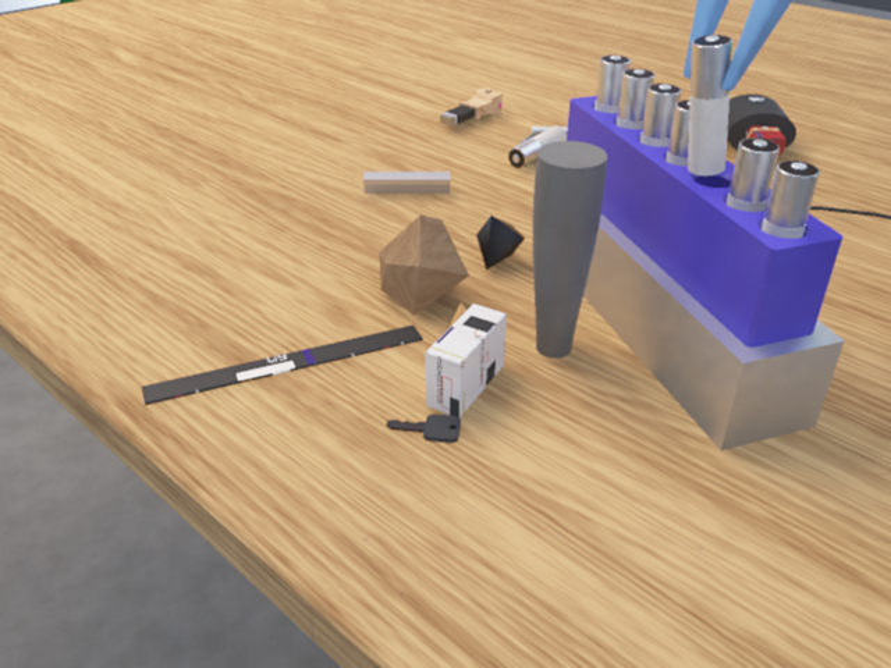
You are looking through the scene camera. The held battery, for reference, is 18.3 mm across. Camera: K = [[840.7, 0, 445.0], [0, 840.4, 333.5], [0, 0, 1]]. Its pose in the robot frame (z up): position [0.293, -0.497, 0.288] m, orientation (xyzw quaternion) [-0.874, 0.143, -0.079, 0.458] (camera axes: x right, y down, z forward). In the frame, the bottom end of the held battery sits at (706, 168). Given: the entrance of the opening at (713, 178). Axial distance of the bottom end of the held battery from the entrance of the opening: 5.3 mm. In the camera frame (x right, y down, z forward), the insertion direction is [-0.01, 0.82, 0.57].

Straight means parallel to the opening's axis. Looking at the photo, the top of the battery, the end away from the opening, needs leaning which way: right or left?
right
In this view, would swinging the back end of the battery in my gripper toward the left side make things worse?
Yes
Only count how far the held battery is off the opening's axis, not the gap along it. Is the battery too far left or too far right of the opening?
left
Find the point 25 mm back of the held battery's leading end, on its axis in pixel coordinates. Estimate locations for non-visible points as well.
(708, 121)
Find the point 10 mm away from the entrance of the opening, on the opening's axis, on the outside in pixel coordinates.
(717, 160)
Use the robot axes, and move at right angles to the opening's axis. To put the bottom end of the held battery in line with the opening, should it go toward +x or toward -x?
+x
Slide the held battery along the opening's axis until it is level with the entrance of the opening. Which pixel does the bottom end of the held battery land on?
(704, 178)
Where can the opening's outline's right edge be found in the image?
(732, 181)
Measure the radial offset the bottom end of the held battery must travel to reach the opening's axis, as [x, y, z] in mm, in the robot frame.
[4.3, -1.8, 0.0]
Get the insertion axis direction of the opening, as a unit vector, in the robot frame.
[0.00, 0.00, -1.00]
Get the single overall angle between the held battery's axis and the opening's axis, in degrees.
8°
